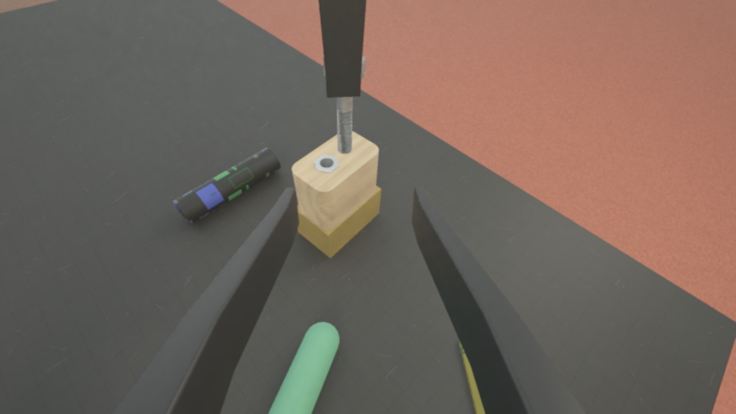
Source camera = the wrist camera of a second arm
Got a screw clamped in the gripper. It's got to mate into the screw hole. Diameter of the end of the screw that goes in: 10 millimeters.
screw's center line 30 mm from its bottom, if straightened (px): [344, 113]
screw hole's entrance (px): [326, 162]

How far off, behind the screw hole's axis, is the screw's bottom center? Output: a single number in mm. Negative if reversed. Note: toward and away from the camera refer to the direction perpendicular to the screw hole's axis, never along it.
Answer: -15

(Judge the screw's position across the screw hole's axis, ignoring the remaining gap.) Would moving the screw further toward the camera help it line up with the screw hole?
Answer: No
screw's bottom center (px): [344, 150]
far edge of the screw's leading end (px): [344, 146]
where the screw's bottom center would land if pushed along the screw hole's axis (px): [345, 176]
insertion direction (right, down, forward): [-0.04, 0.62, 0.78]

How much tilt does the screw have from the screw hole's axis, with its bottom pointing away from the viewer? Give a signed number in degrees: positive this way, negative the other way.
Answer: -9

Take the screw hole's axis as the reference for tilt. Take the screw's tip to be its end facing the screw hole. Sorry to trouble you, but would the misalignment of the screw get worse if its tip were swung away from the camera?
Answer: No
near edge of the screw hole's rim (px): [326, 167]
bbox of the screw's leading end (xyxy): [337, 146, 351, 154]
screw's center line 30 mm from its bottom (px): [344, 109]
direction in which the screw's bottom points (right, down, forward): [-0.04, 0.73, 0.68]
